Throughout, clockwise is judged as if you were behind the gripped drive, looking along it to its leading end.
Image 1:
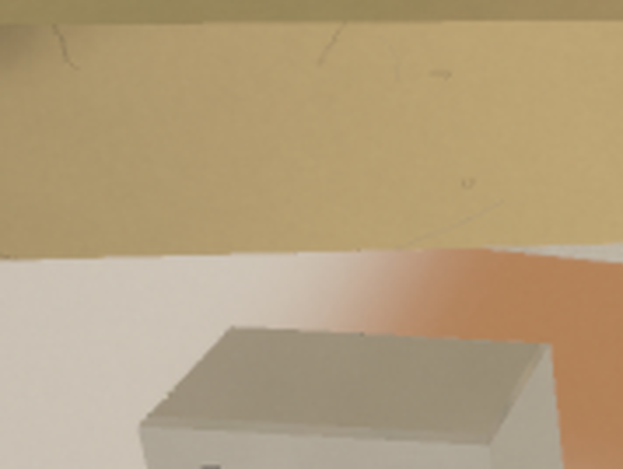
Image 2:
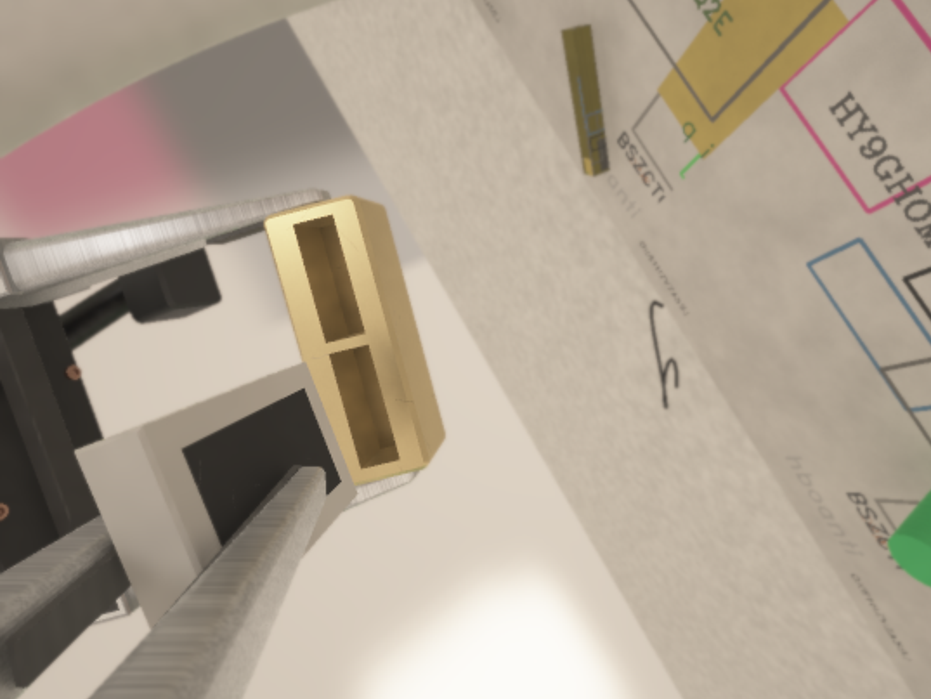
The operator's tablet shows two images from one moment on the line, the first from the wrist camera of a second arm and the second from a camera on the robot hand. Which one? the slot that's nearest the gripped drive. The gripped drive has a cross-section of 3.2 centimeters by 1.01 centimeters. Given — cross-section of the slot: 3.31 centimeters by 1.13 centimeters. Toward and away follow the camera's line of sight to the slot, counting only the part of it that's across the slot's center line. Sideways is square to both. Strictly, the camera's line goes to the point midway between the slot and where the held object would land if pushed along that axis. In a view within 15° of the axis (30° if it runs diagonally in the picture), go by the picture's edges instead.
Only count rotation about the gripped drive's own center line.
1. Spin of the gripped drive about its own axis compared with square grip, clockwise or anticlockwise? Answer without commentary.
anticlockwise
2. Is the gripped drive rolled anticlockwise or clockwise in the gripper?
anticlockwise
